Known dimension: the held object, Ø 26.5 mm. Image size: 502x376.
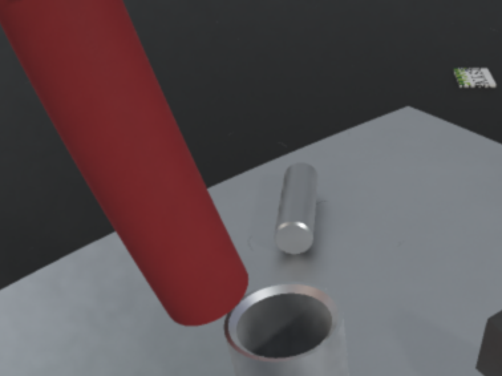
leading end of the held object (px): (206, 291)
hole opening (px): (283, 318)
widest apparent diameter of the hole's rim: 97 px
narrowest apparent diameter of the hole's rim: 64 px
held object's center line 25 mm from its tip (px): (171, 228)
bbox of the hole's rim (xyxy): [235, 288, 331, 353]
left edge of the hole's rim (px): (235, 329)
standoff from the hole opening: 4.2 mm
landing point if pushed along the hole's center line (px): (209, 302)
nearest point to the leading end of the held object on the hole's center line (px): (281, 307)
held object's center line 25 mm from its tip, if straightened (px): (189, 219)

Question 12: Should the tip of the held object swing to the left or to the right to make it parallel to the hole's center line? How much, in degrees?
left, 12°

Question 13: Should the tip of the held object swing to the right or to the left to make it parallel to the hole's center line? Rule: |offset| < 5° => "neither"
left

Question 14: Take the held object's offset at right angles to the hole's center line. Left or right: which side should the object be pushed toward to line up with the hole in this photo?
right

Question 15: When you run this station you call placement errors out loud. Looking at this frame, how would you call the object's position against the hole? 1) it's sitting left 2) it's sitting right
1

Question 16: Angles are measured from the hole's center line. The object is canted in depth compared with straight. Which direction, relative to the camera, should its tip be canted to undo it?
Toward the camera

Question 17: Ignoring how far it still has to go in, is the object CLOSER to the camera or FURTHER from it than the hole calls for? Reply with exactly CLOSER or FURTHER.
FURTHER
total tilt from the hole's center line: 13°
